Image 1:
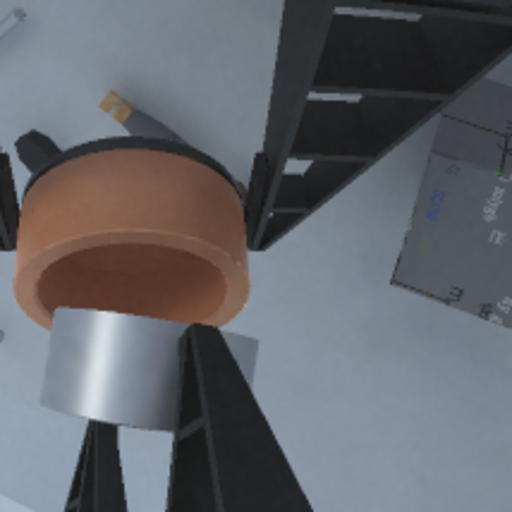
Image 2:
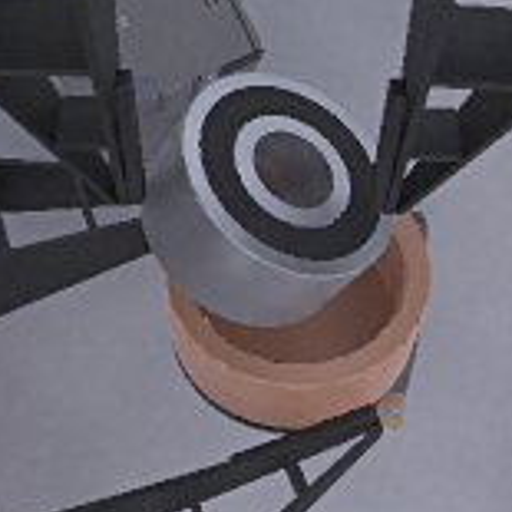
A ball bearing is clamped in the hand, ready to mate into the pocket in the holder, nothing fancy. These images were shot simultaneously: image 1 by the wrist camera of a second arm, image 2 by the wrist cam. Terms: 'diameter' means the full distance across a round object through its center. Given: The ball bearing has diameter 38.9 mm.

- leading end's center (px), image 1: [156, 326]
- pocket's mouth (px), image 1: [131, 297]
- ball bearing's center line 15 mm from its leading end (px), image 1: [144, 405]
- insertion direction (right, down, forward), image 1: [0.00, -0.87, 0.49]
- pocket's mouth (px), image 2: [298, 264]
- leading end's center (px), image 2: [244, 224]
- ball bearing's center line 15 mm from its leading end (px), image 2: [285, 178]
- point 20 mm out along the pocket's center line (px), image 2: [304, 201]
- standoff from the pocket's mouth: 11.1 mm
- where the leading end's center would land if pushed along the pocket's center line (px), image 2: [244, 257]
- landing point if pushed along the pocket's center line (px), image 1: [155, 276]
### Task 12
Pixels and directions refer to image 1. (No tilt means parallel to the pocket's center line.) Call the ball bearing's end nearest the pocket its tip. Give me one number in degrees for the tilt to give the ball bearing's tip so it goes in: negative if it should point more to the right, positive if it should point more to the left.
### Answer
+10°
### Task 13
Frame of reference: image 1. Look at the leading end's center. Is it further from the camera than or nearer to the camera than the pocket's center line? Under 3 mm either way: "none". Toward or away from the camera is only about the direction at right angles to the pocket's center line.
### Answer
nearer
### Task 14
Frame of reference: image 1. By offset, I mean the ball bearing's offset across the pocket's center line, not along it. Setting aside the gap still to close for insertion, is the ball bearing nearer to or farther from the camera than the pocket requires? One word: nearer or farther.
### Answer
nearer
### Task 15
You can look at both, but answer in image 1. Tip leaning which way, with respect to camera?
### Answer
Toward the camera.
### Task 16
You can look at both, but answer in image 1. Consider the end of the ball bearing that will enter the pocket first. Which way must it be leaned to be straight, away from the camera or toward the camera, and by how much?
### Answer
Away from the camera, 23°
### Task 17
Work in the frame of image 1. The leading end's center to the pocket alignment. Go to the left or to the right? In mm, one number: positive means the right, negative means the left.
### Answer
-4.9
